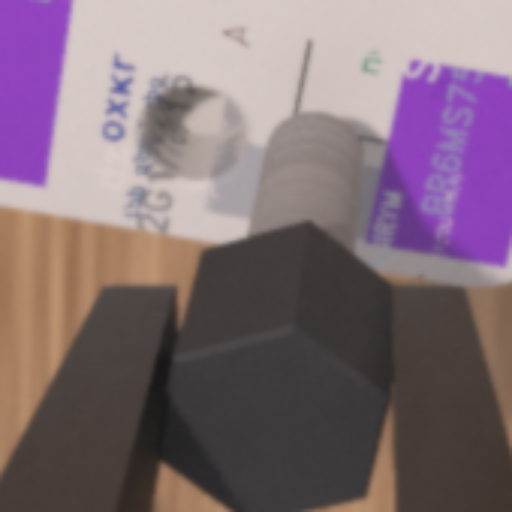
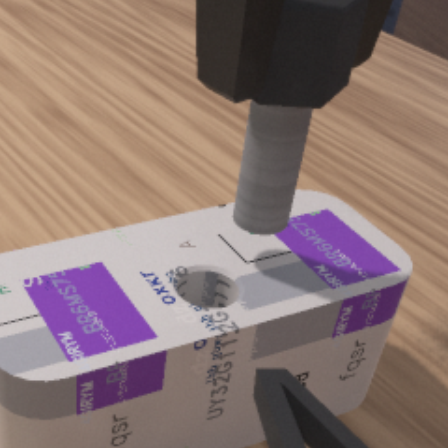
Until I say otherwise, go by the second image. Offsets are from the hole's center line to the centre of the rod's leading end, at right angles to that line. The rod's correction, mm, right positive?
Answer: -8.0 mm

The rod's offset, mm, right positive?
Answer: 8.0 mm

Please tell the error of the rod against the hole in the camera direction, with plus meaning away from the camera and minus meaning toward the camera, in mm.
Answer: +13.4 mm

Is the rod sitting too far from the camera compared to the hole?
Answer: Yes

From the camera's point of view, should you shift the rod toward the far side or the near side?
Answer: The near side

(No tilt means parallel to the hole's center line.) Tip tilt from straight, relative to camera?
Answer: 2° away from the camera.

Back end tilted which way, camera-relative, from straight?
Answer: Toward the camera.
